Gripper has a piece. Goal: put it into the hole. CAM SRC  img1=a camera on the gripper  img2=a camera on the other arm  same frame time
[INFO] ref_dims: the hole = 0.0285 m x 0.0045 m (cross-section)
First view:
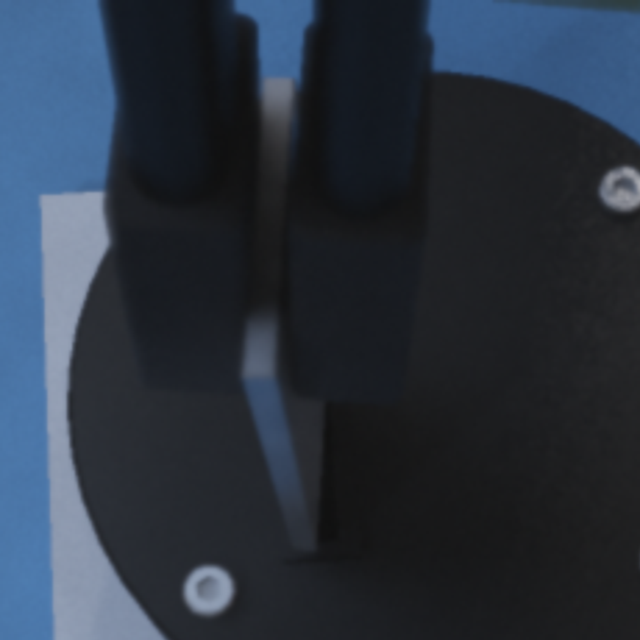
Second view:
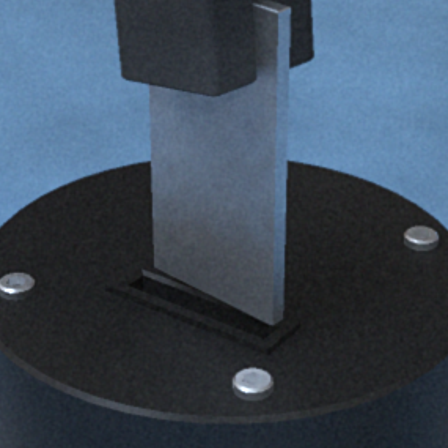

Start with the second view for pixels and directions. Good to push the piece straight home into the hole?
No. Turn the piece 7° anticlockwise, as seen from its rear end. Shift the piece 2.7 mm to the left and 2.2 mm further from the camera. Then push it straight in.
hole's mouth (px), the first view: (312, 427)
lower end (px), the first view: (311, 444)
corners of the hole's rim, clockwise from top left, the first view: (287, 322), (323, 319), (338, 536), (301, 538)
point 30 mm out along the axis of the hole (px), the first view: (300, 325)
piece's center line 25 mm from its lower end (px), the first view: (296, 363)
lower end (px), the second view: (216, 293)
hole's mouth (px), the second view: (201, 302)
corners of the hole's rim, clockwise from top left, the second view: (127, 282), (142, 271), (278, 323), (263, 336)
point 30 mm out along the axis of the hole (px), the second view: (201, 144)
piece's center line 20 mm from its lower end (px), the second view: (216, 188)
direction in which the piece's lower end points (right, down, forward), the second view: [-0.01, 0.87, 0.49]
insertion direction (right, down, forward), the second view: [-0.02, 0.88, 0.48]
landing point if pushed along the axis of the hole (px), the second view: (216, 310)
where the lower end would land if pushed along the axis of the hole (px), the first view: (312, 454)
